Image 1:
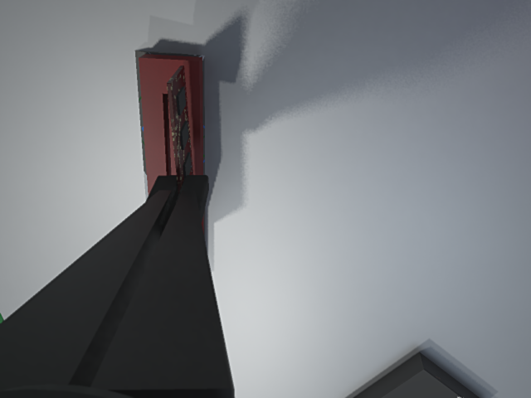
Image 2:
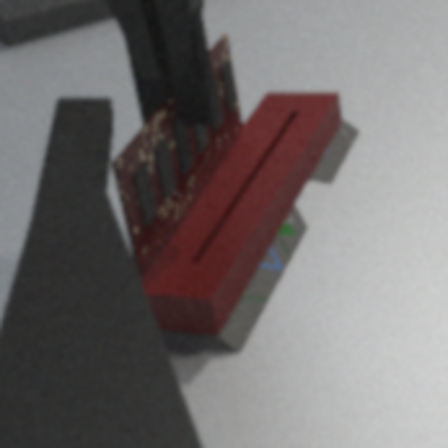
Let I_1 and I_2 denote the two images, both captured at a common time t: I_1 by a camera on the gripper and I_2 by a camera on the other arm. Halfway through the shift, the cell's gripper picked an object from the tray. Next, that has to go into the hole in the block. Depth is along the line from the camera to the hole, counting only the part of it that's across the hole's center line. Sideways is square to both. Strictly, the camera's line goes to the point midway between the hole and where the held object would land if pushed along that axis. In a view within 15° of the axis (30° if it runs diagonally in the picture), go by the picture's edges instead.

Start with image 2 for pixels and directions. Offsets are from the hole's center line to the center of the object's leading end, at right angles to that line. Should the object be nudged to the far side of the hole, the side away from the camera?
Yes
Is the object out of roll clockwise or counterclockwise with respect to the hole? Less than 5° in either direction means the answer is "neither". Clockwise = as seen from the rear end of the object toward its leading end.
neither
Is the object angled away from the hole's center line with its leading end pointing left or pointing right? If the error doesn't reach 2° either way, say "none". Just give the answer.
none
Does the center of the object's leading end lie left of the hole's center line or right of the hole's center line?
left
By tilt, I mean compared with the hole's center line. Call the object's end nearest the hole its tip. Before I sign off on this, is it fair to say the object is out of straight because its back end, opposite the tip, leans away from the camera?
Yes
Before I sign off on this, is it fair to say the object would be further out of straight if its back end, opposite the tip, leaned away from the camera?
Yes
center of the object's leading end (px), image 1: (190, 163)
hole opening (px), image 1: (169, 186)
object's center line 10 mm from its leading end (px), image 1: (187, 172)
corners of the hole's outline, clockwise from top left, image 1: (162, 96), (168, 96), (175, 261), (170, 261)
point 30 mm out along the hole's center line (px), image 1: (156, 216)
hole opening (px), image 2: (250, 178)
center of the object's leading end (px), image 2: (196, 191)
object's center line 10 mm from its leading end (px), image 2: (190, 159)
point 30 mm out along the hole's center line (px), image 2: (233, 84)
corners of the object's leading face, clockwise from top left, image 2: (236, 129), (241, 128), (145, 269), (139, 269)
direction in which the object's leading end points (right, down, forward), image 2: [0.18, 0.90, 0.40]
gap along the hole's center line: 3.3 mm
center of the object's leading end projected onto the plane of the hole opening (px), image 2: (198, 201)
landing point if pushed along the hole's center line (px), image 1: (191, 161)
